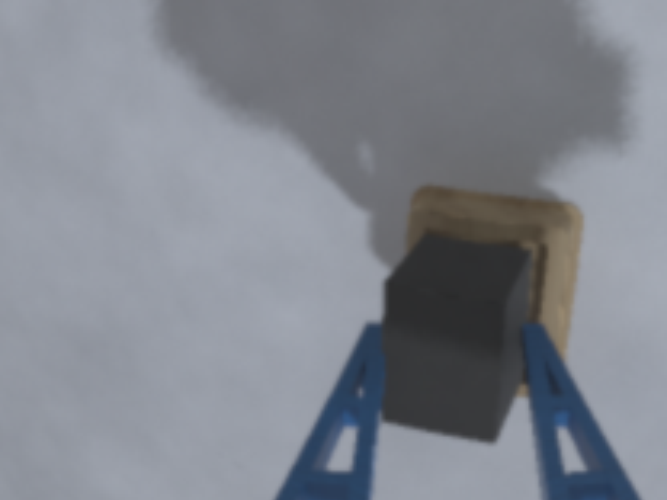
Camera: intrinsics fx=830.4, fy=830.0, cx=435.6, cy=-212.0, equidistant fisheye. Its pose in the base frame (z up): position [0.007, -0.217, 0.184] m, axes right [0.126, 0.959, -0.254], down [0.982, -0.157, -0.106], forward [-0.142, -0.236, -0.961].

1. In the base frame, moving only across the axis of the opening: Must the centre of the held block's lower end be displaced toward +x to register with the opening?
yes
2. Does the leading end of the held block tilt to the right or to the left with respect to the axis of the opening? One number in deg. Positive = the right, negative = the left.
2.6
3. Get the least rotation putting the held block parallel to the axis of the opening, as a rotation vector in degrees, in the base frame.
[-3, 0, 0]
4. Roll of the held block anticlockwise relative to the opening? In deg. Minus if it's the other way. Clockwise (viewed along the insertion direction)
1.8
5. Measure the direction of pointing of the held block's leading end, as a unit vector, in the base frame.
[0.01, 0.05, -1.00]
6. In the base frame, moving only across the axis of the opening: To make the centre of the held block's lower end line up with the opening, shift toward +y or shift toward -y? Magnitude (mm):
-y, 1.2 mm
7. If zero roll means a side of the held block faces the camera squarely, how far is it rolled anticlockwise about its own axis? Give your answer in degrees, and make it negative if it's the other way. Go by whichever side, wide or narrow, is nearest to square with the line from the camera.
22.0
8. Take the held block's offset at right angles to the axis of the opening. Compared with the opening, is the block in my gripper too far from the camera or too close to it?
It's too close to the camera.
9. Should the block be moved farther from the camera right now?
Yes
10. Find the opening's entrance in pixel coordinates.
(479, 310)
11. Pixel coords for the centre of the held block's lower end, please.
(474, 309)
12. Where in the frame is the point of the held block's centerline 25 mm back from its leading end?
(440, 367)
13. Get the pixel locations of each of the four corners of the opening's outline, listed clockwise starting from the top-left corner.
(425, 227), (549, 244), (531, 385), (415, 366)
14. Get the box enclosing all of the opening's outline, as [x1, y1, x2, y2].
[415, 227, 549, 385]
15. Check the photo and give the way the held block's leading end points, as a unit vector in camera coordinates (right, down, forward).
[0.30, 0.11, 0.95]
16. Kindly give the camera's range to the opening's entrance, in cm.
20.3 cm
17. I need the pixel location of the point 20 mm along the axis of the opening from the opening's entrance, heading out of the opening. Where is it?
(459, 353)
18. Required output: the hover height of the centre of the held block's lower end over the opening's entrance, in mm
8.5 mm
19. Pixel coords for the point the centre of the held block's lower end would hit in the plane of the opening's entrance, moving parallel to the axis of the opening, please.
(482, 292)
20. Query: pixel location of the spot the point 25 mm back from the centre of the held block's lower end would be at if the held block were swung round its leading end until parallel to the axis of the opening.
(446, 368)
